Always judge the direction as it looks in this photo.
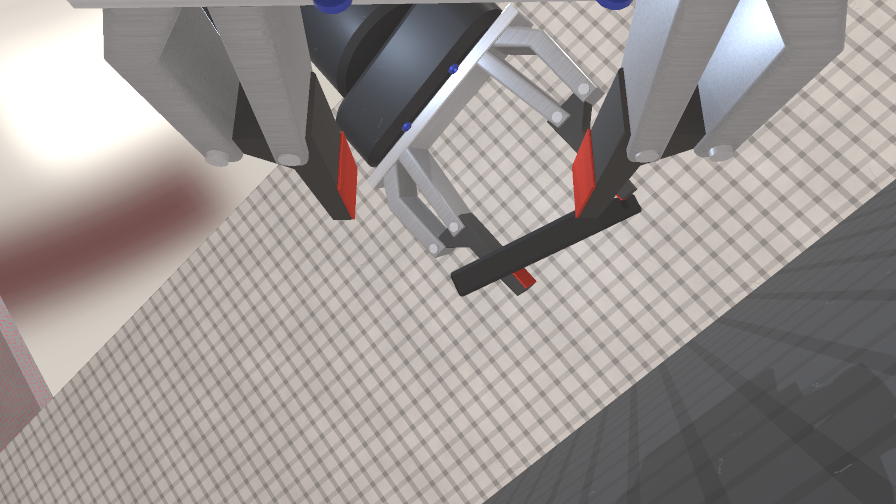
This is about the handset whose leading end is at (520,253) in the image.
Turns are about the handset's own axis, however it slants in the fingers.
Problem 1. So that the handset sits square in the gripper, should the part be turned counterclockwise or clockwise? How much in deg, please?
17° counterclockwise
